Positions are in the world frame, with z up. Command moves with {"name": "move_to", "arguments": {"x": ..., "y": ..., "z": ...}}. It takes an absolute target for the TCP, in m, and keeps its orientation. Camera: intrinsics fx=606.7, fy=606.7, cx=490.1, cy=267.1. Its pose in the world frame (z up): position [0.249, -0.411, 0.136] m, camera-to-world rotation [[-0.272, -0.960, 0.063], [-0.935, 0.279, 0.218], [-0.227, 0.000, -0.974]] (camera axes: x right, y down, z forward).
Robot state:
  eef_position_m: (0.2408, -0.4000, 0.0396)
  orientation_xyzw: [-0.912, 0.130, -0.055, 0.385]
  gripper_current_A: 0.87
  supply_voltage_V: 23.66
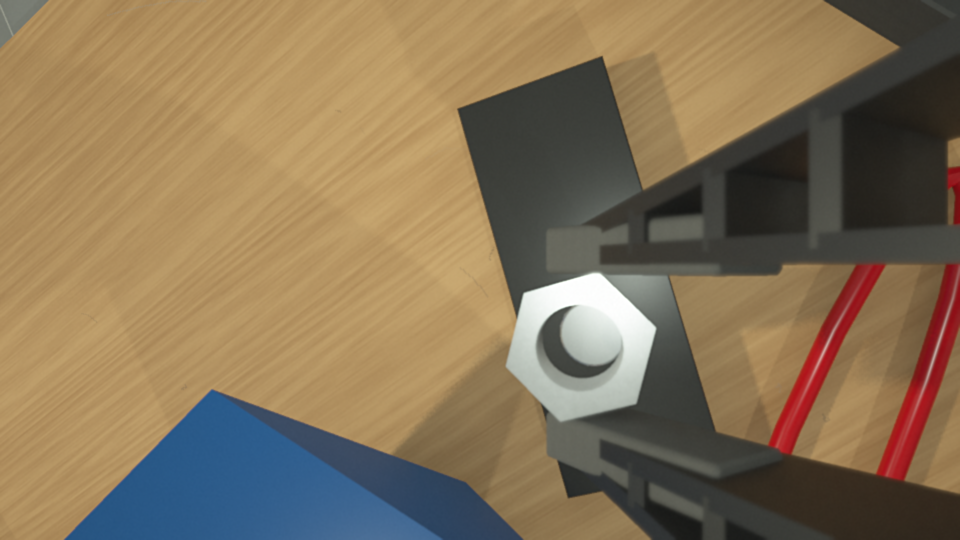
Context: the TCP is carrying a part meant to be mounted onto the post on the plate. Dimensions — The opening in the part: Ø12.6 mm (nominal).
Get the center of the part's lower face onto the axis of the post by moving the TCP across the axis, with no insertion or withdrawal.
{"name": "move_to", "arguments": {"x": 0.2405, "y": -0.4012, "z": 0.0396}}
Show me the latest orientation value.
[-0.912, 0.130, -0.055, 0.385]
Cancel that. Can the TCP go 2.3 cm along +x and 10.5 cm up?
{"name": "move_to", "arguments": {"x": 0.2638, "y": -0.4000, "z": 0.1446}}
